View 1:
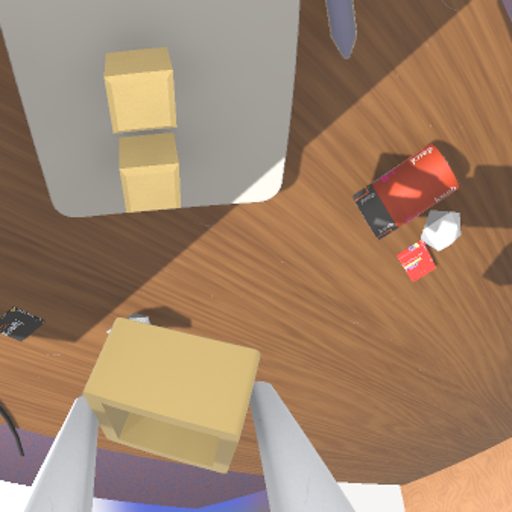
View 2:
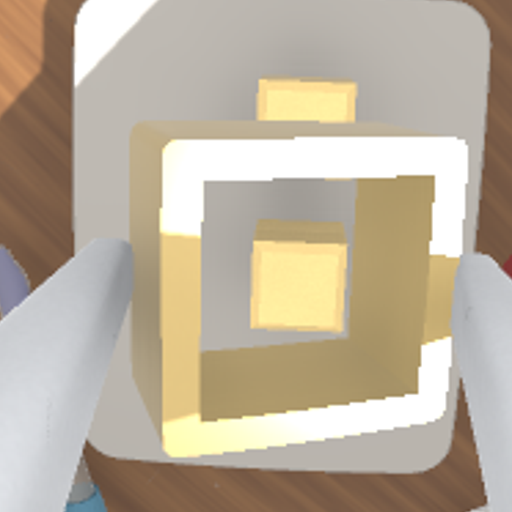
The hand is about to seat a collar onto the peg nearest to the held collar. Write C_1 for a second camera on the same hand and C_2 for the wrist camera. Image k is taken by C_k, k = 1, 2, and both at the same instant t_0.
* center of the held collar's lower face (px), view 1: [187, 367]
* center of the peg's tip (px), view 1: [151, 192]
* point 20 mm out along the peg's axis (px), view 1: [154, 230]
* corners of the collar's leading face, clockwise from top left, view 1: [115, 314], [261, 349], [244, 407], [132, 378]
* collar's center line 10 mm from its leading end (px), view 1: [174, 403]
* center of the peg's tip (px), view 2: [305, 131]
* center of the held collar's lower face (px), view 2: [260, 252]
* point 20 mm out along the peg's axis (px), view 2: [306, 143]
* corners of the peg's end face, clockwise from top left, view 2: [267, 90], [347, 93], [343, 171], [264, 168]
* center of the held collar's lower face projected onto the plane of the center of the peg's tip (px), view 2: [278, 158]
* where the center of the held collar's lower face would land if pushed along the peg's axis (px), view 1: [166, 177]

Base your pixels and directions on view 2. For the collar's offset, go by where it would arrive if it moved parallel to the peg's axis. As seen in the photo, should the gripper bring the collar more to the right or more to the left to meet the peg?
It should bring it more to the right.

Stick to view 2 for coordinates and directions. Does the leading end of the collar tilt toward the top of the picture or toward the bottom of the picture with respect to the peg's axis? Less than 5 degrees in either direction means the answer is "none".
none

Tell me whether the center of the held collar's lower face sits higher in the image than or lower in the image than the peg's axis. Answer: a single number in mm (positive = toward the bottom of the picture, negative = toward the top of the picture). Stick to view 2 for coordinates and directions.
+6

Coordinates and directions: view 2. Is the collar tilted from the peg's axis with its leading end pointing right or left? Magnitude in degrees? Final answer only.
left, 21 degrees

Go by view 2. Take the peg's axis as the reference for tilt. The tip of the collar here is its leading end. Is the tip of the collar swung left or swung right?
It's swung left.

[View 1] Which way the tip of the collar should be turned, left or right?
It should be turned to the left.

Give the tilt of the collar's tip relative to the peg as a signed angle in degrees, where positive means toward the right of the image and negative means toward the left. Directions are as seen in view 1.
+21°

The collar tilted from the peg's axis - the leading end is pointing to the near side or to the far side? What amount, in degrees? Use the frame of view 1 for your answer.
near side, 1 degree
